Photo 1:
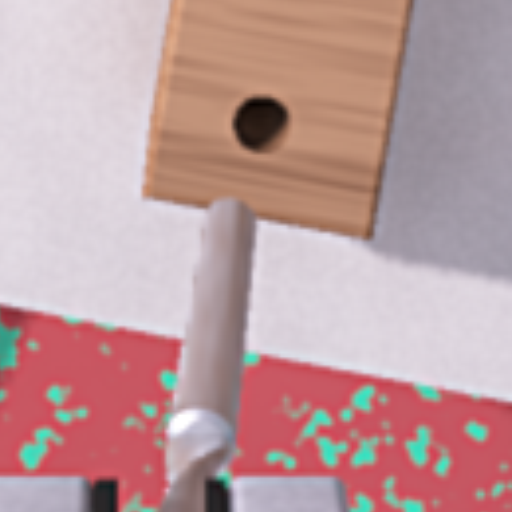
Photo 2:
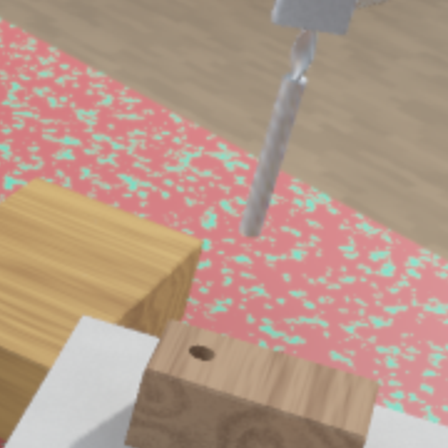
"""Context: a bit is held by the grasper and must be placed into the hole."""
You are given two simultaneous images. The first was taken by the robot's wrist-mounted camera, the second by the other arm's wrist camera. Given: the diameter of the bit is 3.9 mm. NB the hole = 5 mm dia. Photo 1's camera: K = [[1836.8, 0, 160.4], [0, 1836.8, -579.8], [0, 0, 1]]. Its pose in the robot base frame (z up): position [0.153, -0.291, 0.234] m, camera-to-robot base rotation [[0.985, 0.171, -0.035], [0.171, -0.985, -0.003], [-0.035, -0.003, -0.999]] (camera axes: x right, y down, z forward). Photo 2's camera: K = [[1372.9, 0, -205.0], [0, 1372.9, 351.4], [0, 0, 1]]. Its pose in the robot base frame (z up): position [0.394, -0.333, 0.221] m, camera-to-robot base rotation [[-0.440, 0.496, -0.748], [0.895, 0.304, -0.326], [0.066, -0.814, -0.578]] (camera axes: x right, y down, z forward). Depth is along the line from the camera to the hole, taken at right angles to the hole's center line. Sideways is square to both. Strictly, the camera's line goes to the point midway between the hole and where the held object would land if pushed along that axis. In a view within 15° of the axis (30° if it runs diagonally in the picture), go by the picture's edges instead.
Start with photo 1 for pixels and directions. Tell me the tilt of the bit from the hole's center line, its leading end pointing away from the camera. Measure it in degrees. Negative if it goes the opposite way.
0

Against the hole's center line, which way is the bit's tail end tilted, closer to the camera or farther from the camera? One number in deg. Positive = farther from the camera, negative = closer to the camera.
0

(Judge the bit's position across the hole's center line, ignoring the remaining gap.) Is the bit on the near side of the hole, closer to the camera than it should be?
Yes

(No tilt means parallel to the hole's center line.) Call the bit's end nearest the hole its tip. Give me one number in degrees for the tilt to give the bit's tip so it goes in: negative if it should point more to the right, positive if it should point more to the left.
+3°
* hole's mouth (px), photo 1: (262,124)
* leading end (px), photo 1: (230,222)
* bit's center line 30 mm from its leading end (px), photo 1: (200,451)
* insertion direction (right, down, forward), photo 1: [0.03, 0.00, 1.00]
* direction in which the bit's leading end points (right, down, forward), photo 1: [0.09, 0.01, 1.00]
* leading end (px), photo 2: (248,234)
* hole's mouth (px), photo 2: (201,352)
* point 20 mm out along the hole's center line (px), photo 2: (228,262)
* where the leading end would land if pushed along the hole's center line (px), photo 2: (215,347)
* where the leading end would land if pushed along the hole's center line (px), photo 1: (229,96)

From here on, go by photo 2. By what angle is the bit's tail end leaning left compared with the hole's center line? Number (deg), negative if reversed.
0

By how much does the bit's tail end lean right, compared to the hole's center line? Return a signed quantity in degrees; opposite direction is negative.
0

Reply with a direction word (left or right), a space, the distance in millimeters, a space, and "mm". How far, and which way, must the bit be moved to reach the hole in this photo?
left 2.0 mm
